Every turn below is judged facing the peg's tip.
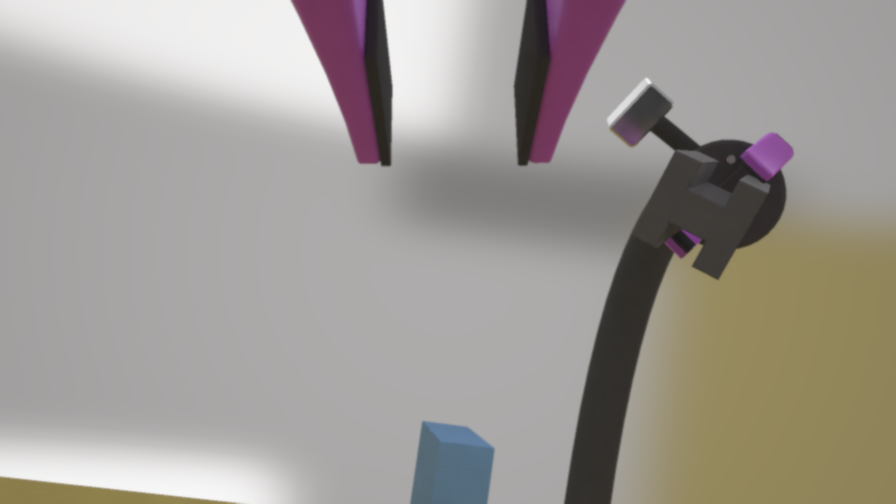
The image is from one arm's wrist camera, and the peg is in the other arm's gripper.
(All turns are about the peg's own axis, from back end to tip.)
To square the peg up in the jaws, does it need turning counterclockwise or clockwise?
clockwise
